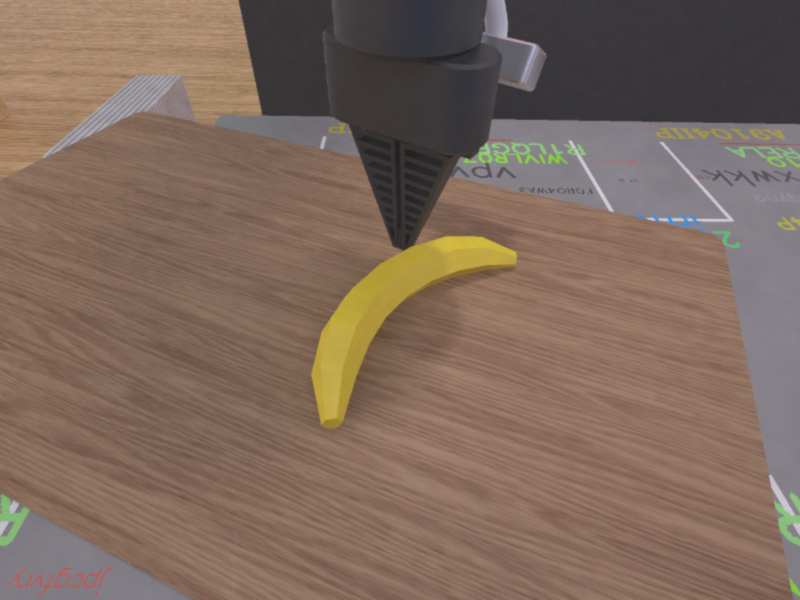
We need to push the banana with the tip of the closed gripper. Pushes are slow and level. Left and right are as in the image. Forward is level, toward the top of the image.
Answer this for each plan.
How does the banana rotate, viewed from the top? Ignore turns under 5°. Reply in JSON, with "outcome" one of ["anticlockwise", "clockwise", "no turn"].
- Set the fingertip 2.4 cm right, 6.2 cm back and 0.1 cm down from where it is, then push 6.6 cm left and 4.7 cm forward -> {"outcome": "anticlockwise"}
